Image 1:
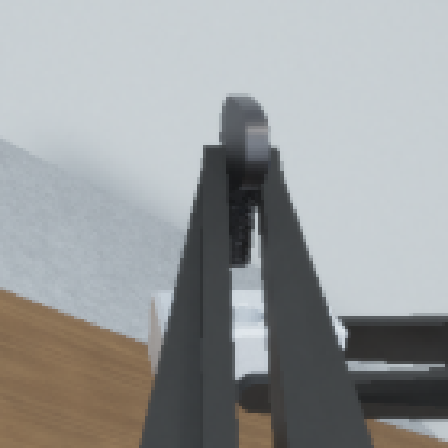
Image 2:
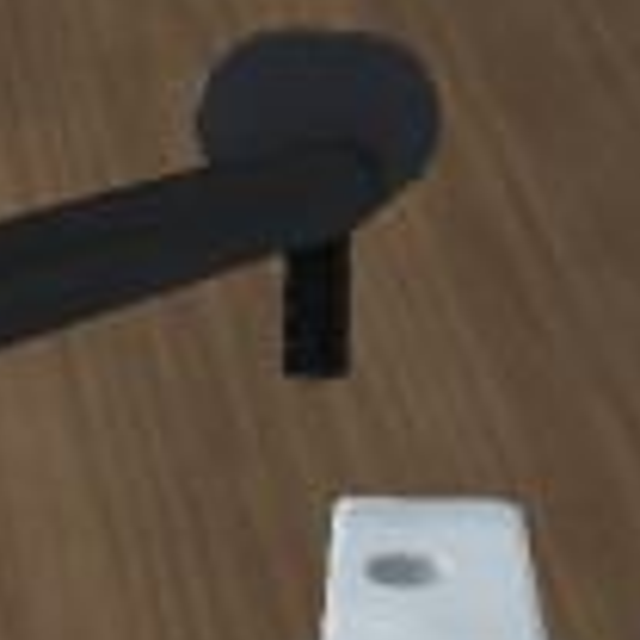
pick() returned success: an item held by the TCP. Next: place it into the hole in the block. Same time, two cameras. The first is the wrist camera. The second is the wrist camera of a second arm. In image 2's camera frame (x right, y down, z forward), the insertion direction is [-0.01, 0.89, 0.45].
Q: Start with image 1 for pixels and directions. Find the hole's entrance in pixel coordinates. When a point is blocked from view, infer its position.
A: x=246, y=314
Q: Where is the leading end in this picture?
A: x=234, y=261
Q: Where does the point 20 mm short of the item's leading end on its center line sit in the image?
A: x=240, y=177
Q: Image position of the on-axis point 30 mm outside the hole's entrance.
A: x=258, y=202
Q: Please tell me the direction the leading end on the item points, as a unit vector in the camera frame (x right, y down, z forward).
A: [-0.05, 0.96, 0.28]
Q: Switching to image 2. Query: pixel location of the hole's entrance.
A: x=405, y=568
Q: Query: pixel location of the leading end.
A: x=314, y=371
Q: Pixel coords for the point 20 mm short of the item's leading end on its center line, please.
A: x=317, y=192
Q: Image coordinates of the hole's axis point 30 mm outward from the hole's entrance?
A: x=414, y=304
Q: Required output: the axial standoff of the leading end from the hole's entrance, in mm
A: 20.0
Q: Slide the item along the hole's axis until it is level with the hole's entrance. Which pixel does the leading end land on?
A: x=313, y=538
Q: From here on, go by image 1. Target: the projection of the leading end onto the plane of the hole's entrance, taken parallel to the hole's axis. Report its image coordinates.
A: x=225, y=337
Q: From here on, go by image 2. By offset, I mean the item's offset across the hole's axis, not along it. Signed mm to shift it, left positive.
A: -10.5 mm
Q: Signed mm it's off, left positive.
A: 10.5 mm
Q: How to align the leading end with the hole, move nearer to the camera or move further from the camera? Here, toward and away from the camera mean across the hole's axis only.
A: Nearer
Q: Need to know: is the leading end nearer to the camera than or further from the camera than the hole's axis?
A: Further
